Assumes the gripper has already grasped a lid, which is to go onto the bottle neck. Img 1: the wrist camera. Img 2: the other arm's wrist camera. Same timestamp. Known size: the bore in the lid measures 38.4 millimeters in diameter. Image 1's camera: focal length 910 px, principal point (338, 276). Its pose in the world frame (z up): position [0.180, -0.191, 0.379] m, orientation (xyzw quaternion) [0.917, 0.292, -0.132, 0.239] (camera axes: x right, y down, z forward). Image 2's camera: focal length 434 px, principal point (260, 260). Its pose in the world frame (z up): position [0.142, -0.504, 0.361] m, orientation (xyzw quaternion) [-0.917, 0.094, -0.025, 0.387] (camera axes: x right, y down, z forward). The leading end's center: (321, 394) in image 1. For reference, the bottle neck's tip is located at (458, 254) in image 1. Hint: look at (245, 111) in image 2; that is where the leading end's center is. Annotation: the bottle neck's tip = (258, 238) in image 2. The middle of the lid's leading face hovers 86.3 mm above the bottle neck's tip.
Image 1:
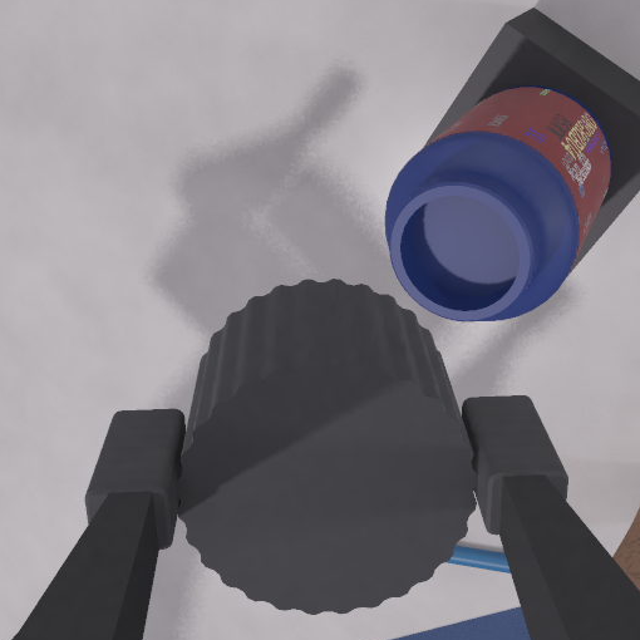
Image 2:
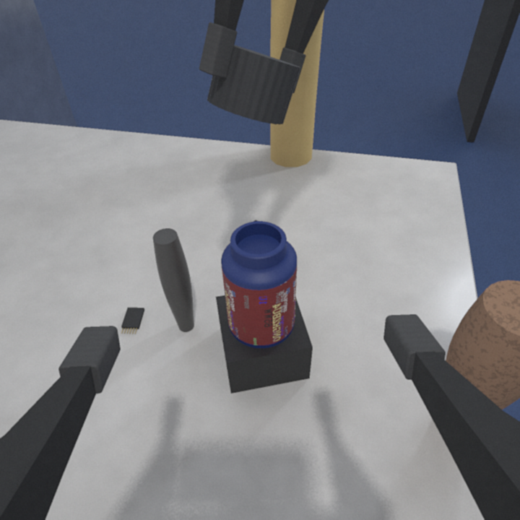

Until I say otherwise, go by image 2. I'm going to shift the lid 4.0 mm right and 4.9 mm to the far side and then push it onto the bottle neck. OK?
No. That move goes the wrong way. Swing the lid's tail end 19° left and 17° to the near side, pivoting on its leading end. Move the lid 4.0 mm right and 4.9 mm to the near side. Then guide it straight on.
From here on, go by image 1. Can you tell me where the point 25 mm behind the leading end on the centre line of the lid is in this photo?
(327, 481)
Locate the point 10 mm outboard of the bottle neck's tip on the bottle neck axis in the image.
(447, 268)
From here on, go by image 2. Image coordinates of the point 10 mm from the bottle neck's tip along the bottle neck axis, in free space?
(257, 226)
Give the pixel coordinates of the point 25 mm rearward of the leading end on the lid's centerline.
(259, 61)
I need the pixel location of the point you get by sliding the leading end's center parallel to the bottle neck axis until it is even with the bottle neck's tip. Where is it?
(252, 233)
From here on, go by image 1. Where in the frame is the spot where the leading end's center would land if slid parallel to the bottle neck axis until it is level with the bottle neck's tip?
(459, 231)
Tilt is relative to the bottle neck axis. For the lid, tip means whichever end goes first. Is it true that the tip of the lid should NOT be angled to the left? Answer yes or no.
yes
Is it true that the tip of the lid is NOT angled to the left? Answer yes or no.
no
